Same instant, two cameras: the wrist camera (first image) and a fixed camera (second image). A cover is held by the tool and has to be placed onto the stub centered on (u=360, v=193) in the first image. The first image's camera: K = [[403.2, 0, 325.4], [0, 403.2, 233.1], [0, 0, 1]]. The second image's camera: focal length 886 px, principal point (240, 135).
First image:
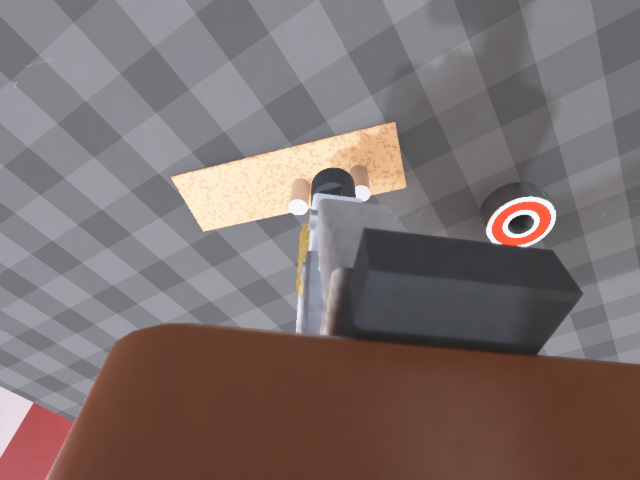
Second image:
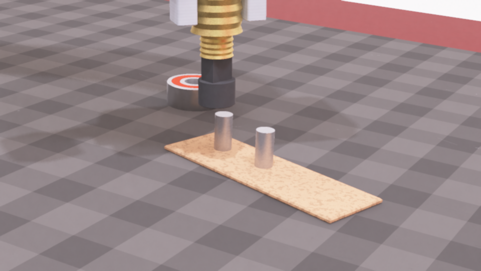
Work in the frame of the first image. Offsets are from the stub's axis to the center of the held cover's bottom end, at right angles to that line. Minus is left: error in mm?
-11 mm

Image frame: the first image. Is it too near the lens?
Yes

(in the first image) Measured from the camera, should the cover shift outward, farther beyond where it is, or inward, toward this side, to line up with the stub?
Outward
